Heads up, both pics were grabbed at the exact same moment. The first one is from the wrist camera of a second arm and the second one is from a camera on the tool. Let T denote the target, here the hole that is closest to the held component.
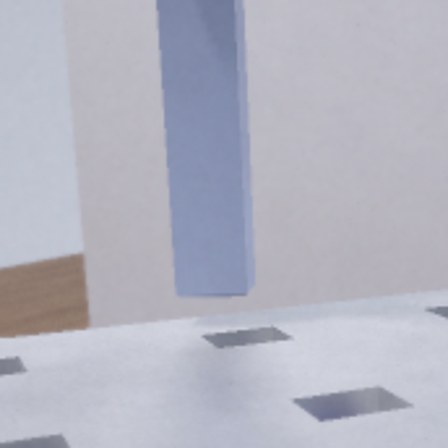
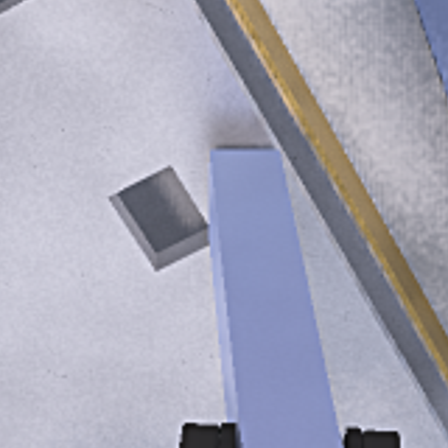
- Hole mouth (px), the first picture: [247, 337]
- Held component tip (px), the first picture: [216, 292]
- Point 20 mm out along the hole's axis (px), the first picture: [243, 249]
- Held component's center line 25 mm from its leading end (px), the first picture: [211, 187]
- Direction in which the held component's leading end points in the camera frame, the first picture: [0.03, 0.96, 0.28]
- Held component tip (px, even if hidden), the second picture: [243, 190]
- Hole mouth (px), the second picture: [163, 219]
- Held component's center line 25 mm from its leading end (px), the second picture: [253, 256]
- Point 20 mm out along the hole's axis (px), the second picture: [163, 271]
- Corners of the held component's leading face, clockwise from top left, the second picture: [214, 152], [274, 151], [271, 228], [213, 229]
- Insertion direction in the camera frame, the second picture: [-0.05, -0.44, 0.90]
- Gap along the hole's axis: 0.0073 m
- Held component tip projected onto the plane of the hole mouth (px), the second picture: [241, 173]
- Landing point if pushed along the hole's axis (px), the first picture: [218, 322]
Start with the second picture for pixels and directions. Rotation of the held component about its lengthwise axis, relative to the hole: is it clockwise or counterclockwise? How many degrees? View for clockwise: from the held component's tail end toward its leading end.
29° clockwise
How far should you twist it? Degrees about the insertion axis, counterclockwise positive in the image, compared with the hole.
+29
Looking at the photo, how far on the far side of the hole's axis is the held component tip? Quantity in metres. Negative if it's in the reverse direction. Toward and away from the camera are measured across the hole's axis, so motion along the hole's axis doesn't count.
-0.0088
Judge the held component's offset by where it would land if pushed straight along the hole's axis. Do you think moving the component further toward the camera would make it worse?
Yes
